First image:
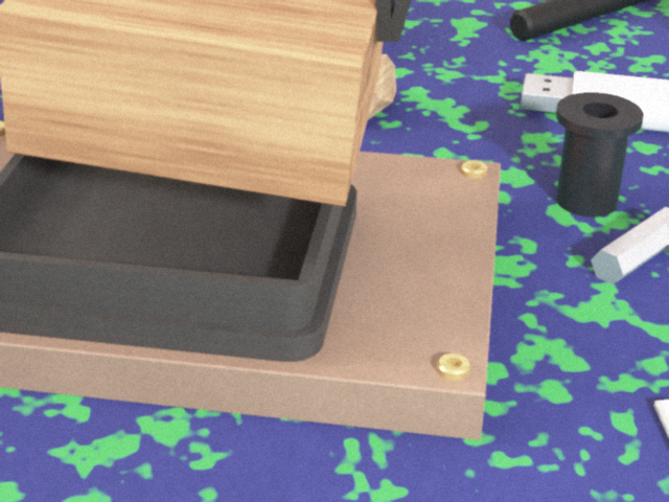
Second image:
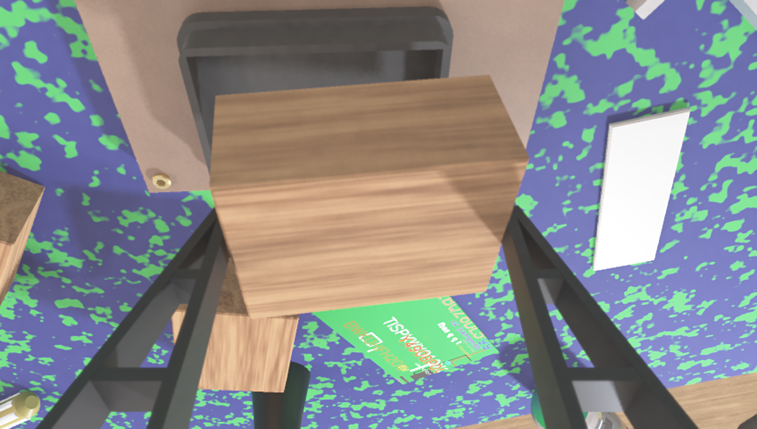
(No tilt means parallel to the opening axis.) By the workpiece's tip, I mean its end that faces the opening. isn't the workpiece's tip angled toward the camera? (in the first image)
no
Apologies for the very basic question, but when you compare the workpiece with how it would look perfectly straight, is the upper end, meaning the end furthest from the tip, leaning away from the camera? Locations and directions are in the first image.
No
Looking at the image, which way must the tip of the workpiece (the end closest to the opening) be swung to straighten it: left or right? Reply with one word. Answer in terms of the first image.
right
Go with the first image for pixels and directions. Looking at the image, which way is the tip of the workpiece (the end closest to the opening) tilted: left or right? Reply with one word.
left
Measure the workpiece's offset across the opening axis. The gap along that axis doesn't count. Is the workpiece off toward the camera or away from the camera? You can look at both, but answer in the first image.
away from the camera
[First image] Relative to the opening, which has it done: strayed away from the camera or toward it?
away
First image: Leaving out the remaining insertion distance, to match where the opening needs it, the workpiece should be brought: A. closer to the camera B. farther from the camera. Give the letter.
A
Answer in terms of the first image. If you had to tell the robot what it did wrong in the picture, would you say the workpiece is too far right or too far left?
I'd say it's too far right.
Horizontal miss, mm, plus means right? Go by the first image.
8.9 mm
